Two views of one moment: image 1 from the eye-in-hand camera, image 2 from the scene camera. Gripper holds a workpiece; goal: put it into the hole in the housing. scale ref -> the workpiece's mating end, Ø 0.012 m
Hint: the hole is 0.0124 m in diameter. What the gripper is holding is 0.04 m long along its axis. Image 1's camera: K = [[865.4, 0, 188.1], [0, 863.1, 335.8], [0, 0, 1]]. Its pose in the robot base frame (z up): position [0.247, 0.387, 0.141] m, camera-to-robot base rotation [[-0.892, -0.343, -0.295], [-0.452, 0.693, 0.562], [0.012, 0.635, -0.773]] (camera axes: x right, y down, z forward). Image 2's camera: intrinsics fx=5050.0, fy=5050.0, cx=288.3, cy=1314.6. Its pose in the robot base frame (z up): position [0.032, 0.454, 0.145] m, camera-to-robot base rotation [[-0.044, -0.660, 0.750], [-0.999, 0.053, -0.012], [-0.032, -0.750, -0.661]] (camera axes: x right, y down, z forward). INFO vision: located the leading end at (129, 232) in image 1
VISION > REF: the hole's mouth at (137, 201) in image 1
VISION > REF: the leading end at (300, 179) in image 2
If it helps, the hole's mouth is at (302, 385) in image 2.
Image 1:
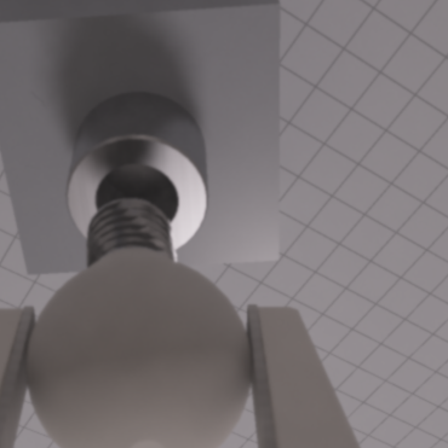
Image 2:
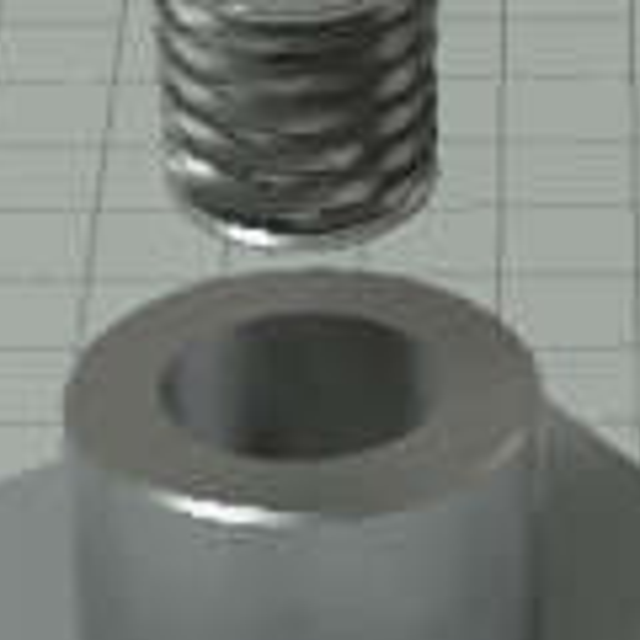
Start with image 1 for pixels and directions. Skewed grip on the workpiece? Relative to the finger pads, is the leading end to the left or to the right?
Left
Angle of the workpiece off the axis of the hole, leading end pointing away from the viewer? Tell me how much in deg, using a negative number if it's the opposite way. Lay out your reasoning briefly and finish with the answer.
If it were straight, the workpiece would be seen about 33° from end-on
It's seen about 35° from end-on
Its back end leans 35 - 33 = 2° away from the viewer, so its leading end points toward the viewer
Final answer: -2
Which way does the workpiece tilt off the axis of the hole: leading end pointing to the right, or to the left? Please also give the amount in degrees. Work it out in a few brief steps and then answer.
Leading end at (129, 232)
30 mm back along its center line: (141, 385)
If it were straight, that would be at (118, 377)
The difference has a component of 23.7 px to the right
At about 8.95 px/mm, that's 23.7 / 8.95 = 2.6 mm
Its back end leans asin(2.6 / 30) = 5° that way, so its leading end points to the left
Final answer: Left, 5 deg
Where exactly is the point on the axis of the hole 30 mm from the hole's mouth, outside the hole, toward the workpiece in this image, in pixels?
(128, 329)
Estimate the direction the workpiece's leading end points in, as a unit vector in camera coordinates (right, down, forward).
[-0.10, -0.66, 0.74]
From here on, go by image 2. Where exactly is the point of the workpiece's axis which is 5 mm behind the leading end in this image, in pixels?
(297, 78)
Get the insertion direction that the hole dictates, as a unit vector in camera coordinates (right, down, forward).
[0.03, 0.75, 0.66]
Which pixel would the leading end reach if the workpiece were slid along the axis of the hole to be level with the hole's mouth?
(307, 373)
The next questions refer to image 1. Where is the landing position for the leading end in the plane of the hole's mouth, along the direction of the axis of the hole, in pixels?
(131, 197)
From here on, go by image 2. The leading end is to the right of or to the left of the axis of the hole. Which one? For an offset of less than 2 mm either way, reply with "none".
none
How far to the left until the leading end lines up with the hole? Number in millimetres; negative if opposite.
0.2
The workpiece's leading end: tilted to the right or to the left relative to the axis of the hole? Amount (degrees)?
0 deg
